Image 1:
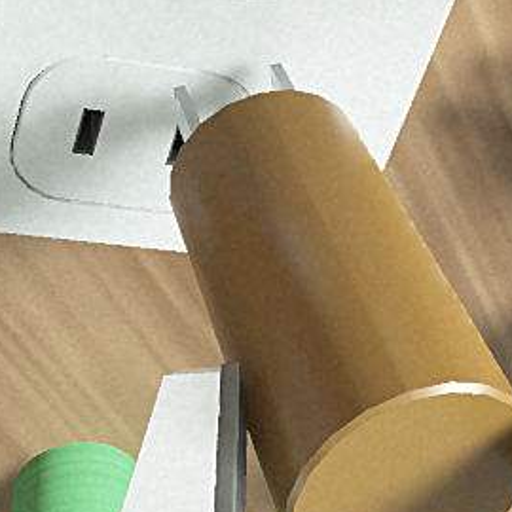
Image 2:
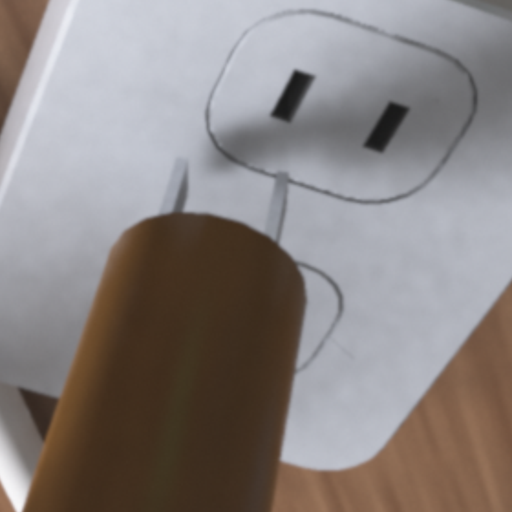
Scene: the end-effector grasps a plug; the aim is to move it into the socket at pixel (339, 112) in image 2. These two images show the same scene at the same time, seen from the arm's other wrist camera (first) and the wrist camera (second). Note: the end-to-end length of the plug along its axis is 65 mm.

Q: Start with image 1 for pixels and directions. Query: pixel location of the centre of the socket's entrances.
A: (135, 138)
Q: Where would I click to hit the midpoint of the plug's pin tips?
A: (229, 93)
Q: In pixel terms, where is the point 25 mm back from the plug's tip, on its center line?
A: (283, 210)
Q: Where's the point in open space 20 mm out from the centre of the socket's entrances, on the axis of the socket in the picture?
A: (139, 245)
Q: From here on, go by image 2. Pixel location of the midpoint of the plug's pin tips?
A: (232, 181)
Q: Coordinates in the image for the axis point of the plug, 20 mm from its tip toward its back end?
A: (202, 298)
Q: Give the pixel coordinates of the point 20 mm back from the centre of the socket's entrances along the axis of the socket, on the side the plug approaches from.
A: (353, 217)
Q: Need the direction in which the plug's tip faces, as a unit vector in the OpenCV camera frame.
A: [0.23, -0.64, 0.73]
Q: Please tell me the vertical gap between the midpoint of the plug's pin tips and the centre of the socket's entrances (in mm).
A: 3.8
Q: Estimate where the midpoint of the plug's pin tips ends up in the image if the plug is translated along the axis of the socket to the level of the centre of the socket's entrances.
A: (231, 162)
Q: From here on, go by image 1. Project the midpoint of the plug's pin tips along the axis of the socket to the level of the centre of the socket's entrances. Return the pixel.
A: (227, 75)
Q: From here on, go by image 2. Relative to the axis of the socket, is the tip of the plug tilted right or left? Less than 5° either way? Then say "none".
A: Right
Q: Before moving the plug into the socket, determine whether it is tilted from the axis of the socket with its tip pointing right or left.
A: Right
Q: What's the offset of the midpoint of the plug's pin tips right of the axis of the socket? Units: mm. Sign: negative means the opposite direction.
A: -13.9
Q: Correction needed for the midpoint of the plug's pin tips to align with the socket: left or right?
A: Right
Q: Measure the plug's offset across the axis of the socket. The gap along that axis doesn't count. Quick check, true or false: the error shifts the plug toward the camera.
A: False
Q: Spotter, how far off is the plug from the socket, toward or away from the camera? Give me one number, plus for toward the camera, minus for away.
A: -6.9 mm
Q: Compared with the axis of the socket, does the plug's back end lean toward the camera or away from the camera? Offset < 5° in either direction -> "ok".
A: ok
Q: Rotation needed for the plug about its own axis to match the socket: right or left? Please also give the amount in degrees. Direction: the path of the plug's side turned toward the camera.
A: 20° right
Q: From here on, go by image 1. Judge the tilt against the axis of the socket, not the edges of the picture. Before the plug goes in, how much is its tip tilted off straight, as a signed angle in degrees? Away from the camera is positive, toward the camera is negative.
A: +4°
